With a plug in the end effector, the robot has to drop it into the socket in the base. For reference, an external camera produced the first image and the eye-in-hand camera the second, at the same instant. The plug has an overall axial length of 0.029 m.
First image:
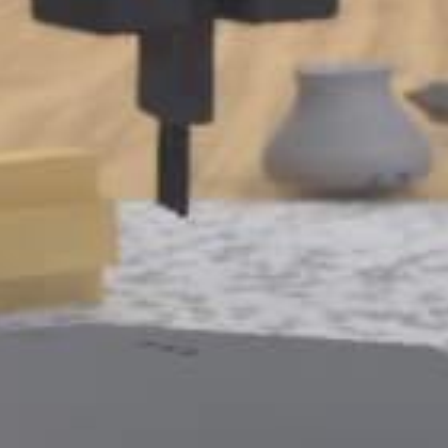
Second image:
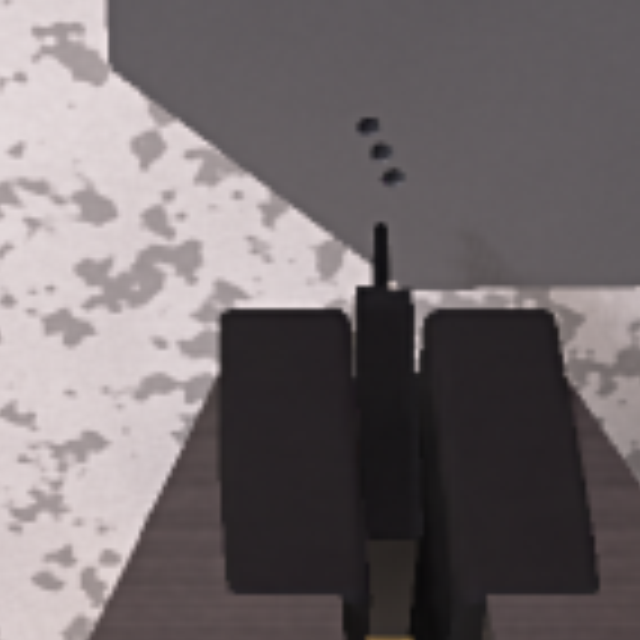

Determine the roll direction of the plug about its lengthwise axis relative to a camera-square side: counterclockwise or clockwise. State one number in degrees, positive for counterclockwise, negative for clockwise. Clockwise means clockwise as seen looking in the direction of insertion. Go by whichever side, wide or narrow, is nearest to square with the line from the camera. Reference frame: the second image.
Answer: -4
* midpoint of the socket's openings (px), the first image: (166, 348)
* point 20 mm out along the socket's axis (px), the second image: (401, 355)
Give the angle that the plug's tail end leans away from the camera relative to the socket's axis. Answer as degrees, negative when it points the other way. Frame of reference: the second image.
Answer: -3
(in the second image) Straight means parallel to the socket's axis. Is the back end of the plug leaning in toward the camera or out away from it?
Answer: toward
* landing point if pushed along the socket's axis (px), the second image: (368, 149)
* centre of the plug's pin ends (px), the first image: (172, 210)
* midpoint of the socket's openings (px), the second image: (381, 152)
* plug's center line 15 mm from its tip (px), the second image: (382, 417)
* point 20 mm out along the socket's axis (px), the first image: (154, 106)
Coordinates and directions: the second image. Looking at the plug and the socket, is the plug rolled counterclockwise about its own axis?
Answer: no
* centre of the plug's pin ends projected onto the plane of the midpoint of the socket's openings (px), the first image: (179, 347)
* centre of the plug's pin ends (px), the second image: (378, 259)
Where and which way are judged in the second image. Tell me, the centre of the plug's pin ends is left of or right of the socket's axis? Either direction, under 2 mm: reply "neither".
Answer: neither
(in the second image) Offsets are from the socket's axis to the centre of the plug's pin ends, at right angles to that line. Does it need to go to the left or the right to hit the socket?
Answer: right
